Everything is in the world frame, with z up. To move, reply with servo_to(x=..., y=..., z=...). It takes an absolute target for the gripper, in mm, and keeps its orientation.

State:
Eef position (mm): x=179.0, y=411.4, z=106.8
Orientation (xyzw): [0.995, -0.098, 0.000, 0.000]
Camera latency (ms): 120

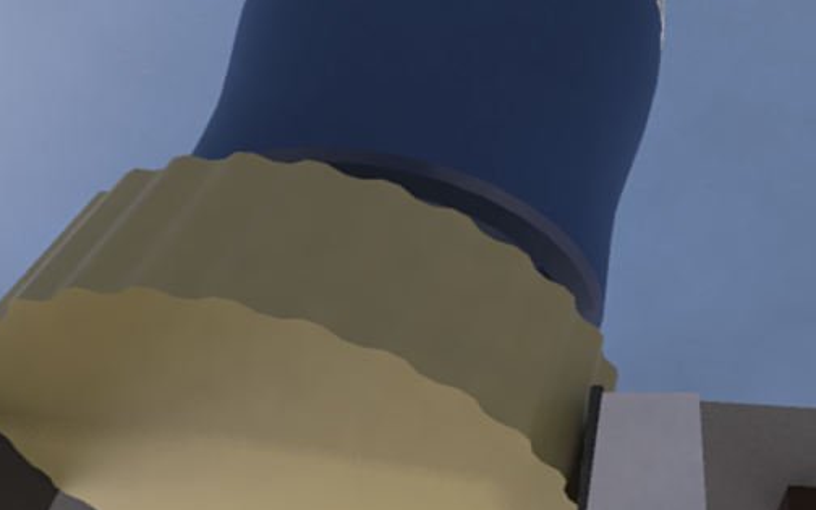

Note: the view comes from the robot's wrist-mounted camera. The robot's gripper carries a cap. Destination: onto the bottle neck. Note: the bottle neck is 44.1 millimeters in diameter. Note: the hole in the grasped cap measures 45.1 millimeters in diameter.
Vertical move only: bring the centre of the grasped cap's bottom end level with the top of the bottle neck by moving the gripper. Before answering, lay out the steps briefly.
Now at x=179.0, y=411.4, z=106.8
Move by x=0.0, y=0.0, z=-8.7
x: 179.0 + 0.0 = 179.0
y: 411.4 + 0.0 = 411.4
z: 106.8 - 8.7 = 98.1
Answer: servo_to(x=179.0, y=411.4, z=98.1)
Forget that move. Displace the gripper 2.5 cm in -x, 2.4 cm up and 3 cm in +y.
servo_to(x=154.0, y=441.4, z=130.8)
